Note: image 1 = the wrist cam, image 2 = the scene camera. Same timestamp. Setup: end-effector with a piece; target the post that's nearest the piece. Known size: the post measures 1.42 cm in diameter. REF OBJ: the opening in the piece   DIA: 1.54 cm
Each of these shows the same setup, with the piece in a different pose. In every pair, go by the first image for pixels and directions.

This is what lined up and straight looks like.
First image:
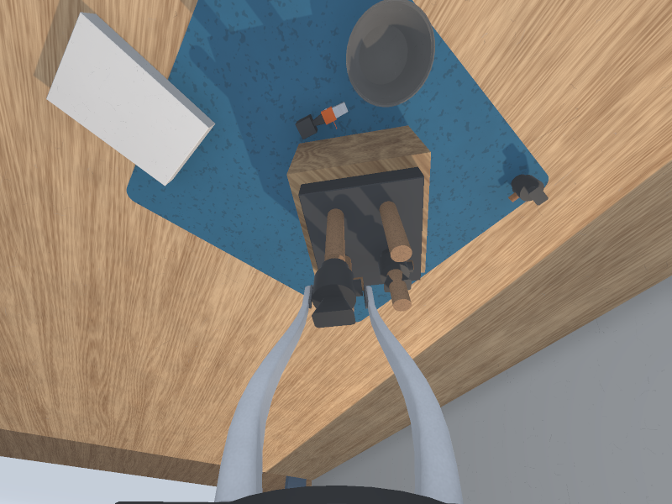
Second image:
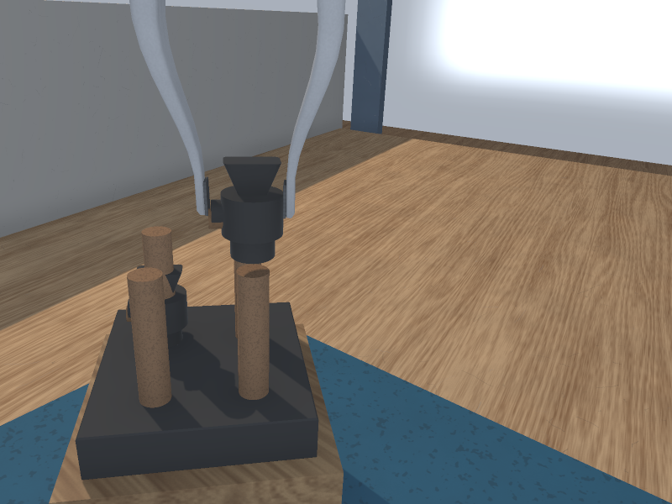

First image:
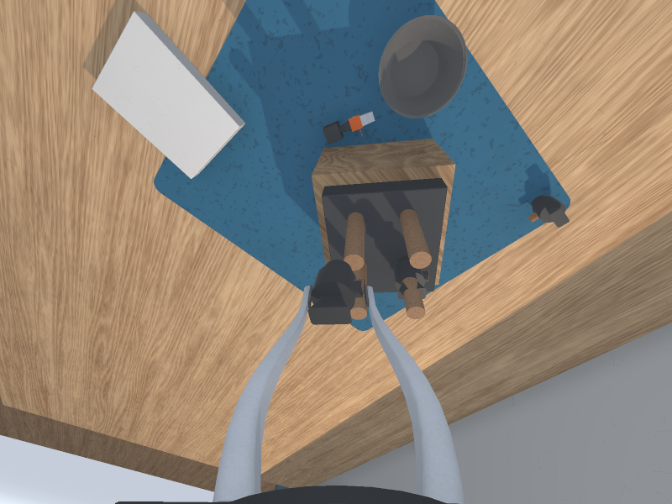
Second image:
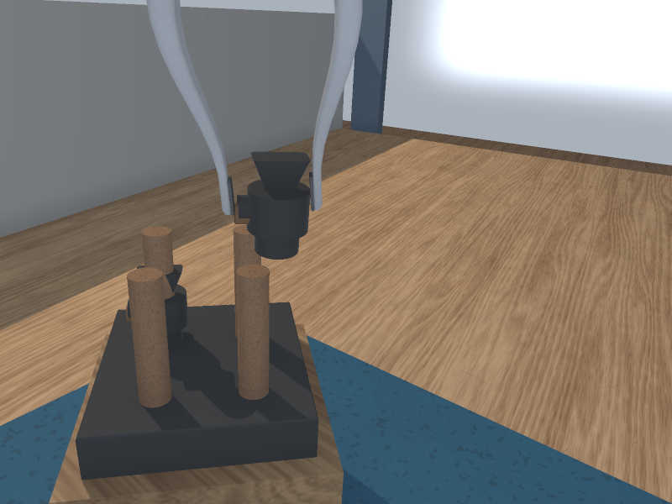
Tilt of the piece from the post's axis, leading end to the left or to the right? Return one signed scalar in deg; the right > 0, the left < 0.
2

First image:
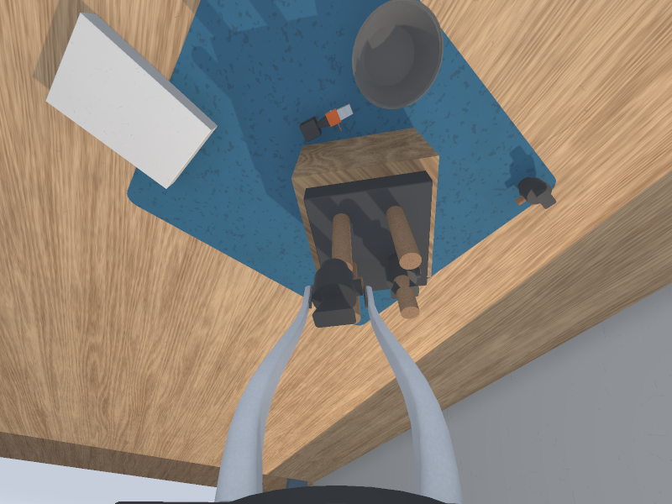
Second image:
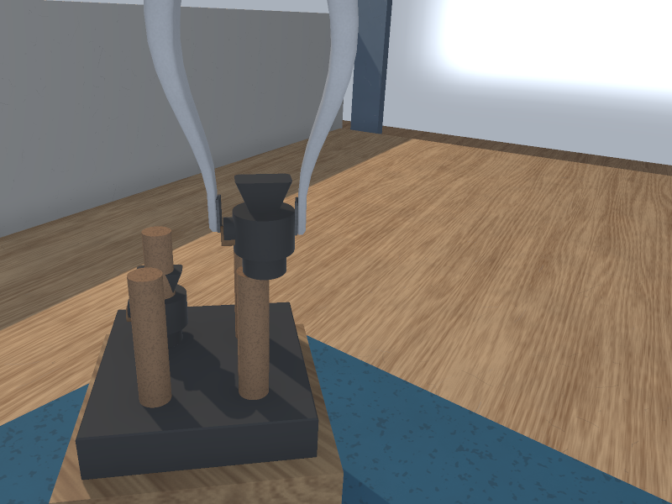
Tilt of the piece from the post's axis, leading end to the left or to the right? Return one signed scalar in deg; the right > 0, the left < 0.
-1

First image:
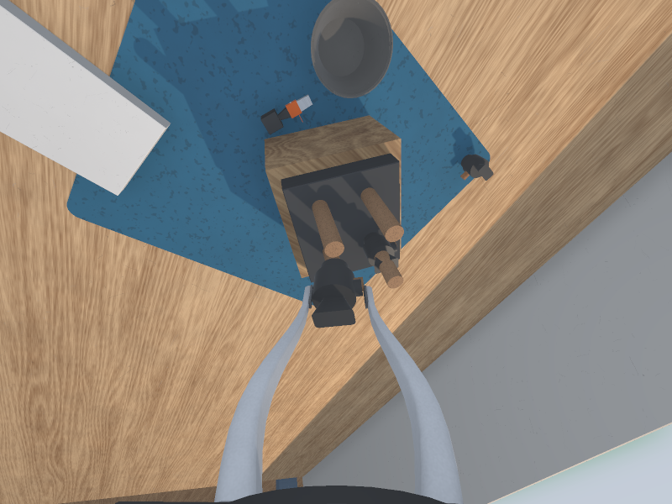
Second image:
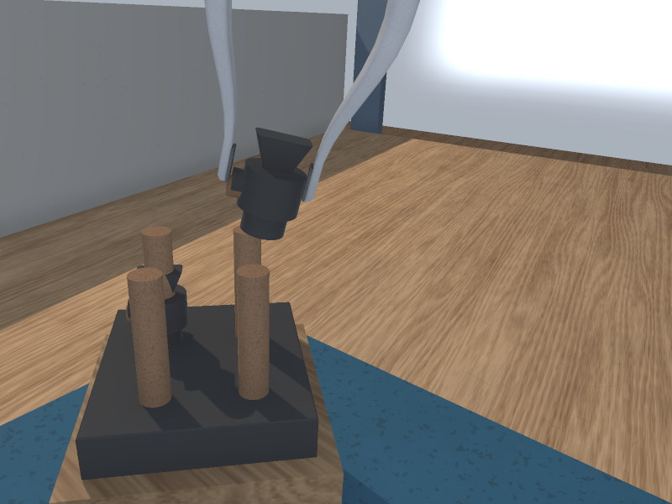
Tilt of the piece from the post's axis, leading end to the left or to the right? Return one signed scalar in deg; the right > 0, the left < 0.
12

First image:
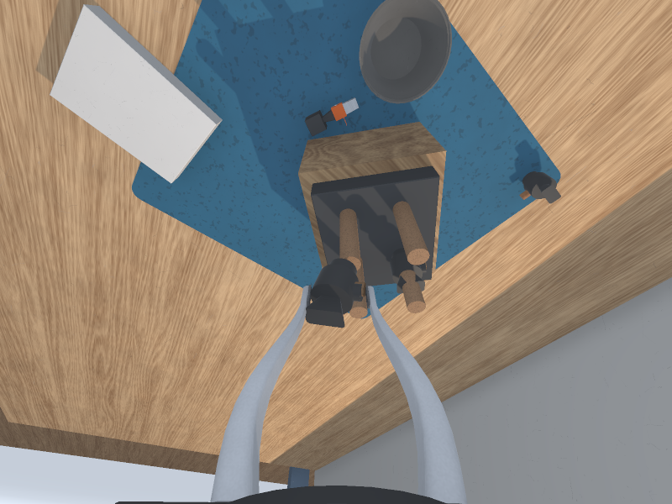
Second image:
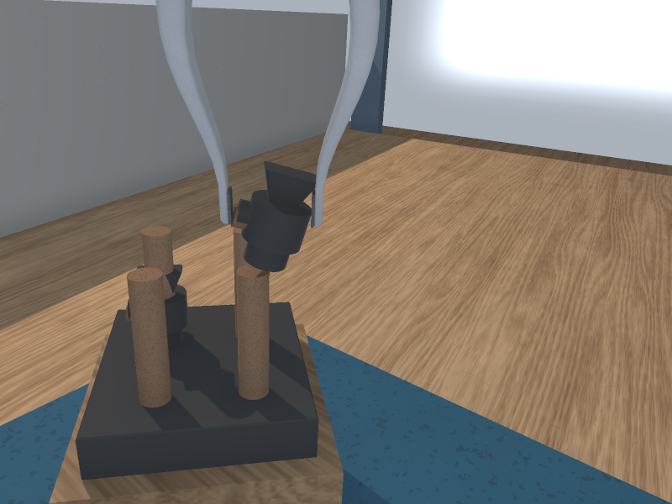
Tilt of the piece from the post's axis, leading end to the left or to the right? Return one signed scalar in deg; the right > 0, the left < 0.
15
